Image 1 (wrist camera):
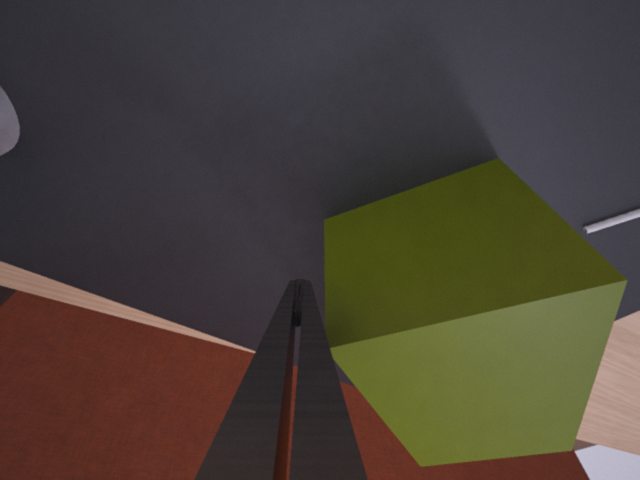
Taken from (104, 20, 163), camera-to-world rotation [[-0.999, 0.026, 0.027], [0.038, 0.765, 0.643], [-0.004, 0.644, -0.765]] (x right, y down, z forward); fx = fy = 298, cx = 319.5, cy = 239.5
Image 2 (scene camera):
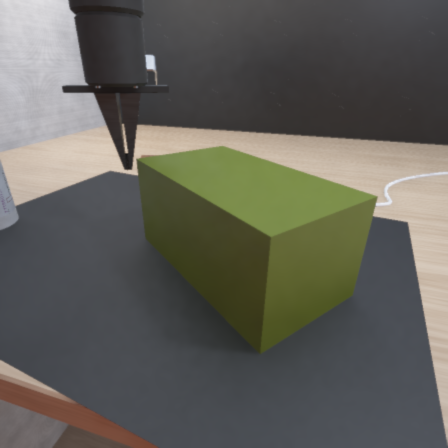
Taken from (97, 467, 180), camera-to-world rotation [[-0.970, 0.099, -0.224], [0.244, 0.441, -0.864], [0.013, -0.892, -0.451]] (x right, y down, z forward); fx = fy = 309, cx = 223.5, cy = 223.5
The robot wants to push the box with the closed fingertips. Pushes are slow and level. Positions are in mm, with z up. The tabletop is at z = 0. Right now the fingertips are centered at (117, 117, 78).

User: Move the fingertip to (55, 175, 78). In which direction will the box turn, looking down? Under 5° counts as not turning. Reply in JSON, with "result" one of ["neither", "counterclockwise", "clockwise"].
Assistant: {"result": "neither"}
